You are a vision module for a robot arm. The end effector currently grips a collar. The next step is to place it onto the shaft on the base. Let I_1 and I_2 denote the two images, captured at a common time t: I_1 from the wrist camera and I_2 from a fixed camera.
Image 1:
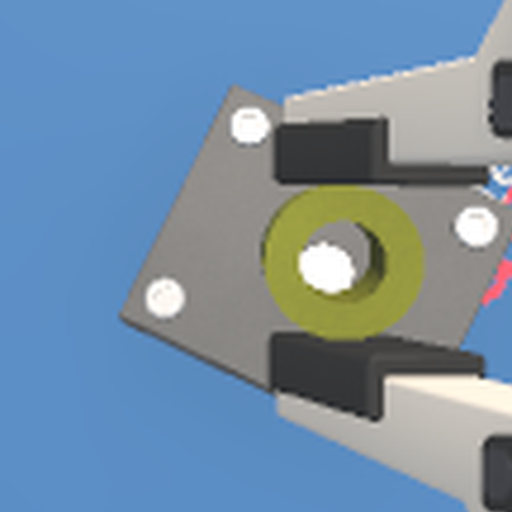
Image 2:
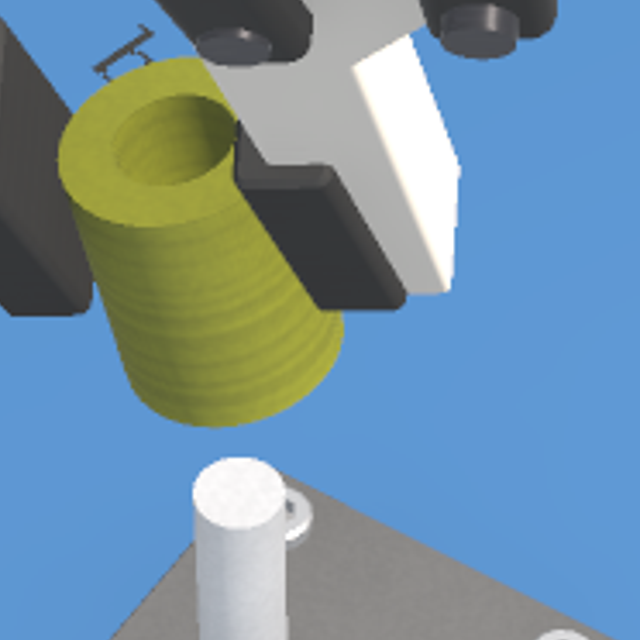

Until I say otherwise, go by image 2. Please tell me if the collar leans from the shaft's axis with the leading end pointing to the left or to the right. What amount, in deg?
Right, 10 degrees
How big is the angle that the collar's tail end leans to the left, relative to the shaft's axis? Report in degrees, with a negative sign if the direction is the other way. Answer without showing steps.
10
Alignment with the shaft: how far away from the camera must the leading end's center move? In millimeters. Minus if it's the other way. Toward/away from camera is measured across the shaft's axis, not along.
0.0
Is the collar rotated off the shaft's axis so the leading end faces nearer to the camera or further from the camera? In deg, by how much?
Nearer, 2 degrees
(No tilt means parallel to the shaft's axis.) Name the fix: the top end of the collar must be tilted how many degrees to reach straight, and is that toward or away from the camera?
2 degrees toward the camera
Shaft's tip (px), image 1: (323, 272)
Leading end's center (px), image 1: (332, 253)
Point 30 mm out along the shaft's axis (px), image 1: (338, 238)
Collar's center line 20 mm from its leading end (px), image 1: (342, 261)
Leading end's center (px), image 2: (234, 345)
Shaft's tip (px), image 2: (238, 492)
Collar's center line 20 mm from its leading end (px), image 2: (178, 157)
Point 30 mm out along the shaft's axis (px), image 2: (231, 234)
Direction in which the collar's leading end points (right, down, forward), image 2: [0.20, 0.57, 0.80]
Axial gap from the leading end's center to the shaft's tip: 17.7 mm
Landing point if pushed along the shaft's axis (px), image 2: (238, 492)
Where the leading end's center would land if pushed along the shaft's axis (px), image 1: (323, 272)
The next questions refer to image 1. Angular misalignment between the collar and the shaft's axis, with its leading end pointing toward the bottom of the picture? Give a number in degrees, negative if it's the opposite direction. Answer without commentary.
-11
